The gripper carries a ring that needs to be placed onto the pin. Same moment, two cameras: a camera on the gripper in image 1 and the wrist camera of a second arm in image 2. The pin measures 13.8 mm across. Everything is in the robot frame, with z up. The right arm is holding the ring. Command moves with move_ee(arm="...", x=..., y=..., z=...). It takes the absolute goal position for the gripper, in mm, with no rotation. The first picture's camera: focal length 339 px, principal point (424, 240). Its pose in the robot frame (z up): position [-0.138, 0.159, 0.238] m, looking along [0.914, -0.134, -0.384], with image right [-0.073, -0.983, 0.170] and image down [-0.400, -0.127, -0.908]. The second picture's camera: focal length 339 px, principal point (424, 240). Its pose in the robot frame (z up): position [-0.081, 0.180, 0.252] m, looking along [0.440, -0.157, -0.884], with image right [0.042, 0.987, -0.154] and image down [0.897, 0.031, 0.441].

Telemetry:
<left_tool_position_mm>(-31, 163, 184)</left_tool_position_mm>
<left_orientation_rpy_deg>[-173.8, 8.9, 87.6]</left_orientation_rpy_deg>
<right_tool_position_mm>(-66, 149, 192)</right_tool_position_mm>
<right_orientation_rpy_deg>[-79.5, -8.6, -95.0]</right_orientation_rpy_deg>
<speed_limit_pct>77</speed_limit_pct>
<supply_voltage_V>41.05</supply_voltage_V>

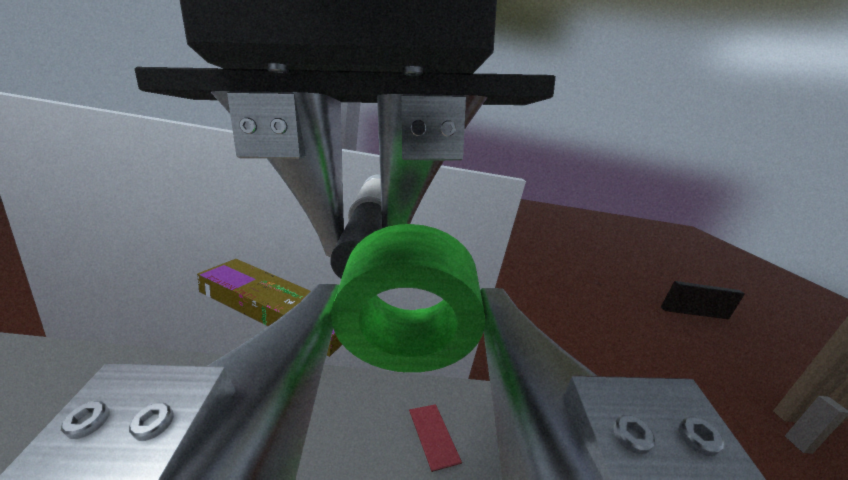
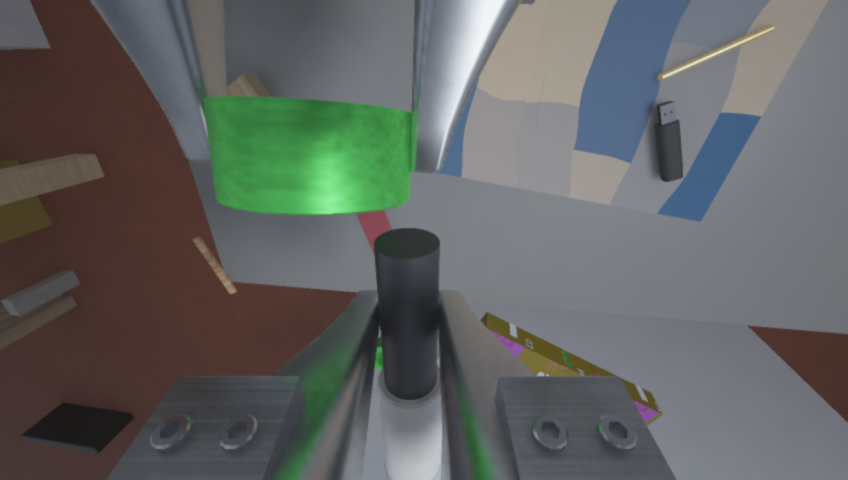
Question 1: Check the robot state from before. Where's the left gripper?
(-31, 163, 184)
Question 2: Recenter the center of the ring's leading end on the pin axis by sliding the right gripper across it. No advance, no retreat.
move_ee(arm="right", x=-65, y=166, z=190)
